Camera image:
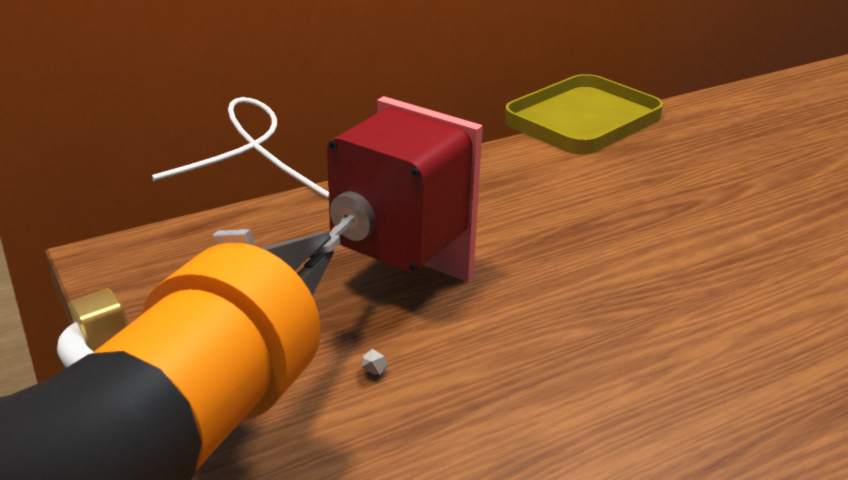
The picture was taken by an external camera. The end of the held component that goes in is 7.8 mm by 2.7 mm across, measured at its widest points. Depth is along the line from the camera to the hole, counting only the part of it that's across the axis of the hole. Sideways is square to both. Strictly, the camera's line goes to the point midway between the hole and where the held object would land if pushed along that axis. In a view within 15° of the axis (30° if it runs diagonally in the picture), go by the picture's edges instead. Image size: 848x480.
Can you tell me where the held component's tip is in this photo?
[351, 217]

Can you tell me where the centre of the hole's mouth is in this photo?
[349, 218]

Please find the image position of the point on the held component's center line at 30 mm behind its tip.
[331, 235]

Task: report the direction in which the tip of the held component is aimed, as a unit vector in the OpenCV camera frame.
[0.33, -0.39, 0.86]

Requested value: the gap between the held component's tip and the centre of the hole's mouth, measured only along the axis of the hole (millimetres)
3.5 mm

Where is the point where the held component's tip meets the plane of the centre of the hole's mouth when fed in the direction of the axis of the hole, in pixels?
[354, 214]

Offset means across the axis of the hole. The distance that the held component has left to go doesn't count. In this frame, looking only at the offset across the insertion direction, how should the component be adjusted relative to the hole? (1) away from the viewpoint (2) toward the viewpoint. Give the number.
1

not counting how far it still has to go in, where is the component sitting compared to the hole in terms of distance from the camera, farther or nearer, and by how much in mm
nearer, 5.7 mm

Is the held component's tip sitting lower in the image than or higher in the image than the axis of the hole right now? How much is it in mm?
0.0 mm

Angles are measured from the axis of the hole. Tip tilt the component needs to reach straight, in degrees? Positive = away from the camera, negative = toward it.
-15°

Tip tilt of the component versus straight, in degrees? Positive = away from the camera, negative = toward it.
+15°

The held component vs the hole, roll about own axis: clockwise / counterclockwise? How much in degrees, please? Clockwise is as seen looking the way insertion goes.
Unclear from this view: somewhere between 0 degrees and 29 degrees counterclockwise. I'd look again from closer, or from another side.
